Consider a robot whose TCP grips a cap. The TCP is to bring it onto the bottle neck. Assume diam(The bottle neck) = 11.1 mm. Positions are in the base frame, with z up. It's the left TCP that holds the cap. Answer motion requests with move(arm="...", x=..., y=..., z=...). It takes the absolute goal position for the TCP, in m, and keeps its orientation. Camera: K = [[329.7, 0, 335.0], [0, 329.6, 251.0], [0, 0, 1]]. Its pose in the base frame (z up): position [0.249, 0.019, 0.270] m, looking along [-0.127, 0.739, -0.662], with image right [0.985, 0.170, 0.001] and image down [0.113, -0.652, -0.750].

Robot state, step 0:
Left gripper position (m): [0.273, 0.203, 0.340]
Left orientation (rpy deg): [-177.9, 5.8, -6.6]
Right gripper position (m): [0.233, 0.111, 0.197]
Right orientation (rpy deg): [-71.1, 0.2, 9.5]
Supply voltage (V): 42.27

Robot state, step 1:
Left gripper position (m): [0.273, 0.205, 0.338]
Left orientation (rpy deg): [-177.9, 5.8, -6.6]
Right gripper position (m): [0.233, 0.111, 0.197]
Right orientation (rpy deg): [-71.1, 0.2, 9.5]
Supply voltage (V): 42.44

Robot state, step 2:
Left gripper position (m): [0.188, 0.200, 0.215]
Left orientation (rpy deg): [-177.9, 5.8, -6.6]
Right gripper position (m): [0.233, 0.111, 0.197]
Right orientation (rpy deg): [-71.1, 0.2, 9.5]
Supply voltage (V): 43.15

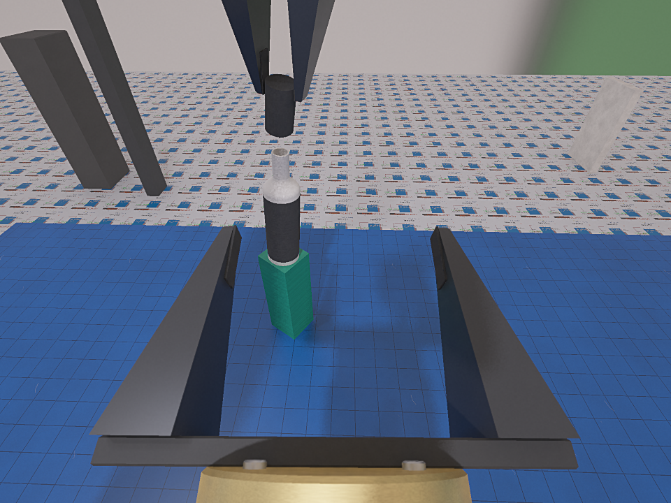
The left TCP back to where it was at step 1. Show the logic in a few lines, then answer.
Now at [0.188, 0.200, 0.215]
Move by [0.085, 0.005, 0.123]
x: 0.188 + 0.085 = 0.273
y: 0.200 + 0.005 = 0.205
z: 0.215 + 0.123 = 0.338
Answer: move(arm="left", x=0.273, y=0.205, z=0.338)
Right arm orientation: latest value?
[-71.1, 0.2, 9.5]
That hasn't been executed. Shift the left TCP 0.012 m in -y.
move(arm="left", x=0.188, y=0.188, z=0.215)
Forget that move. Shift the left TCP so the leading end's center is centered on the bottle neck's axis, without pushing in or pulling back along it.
move(arm="left", x=0.188, y=0.200, z=0.215)
